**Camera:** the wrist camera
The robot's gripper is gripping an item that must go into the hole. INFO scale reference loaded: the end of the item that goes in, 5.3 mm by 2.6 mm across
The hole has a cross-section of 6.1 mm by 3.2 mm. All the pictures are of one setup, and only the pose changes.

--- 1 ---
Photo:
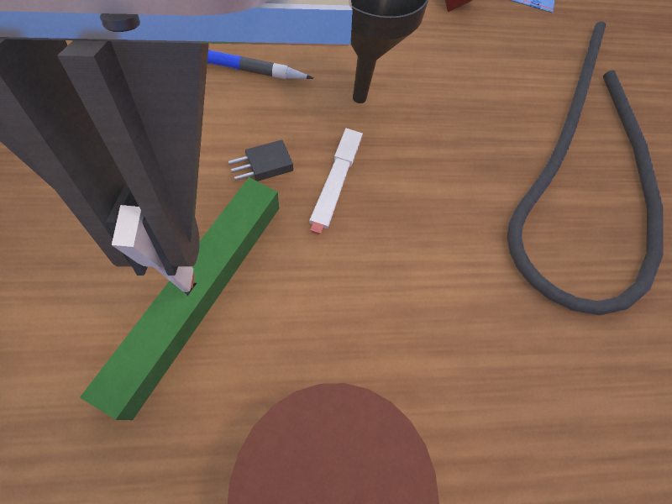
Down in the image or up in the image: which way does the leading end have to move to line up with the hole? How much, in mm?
0 mm
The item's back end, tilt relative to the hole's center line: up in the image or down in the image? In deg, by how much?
down, 8°
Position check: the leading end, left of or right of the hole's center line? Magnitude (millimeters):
right, 2 mm
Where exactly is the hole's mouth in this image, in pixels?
(188, 287)

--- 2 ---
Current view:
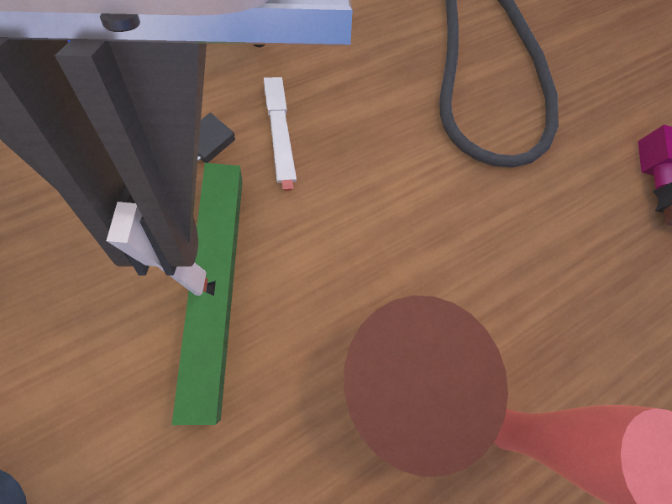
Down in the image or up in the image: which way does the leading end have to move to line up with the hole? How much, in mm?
up, 1 mm
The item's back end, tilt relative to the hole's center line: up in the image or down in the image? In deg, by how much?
0°
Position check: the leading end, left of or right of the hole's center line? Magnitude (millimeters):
left, 2 mm
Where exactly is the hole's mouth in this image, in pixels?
(210, 288)
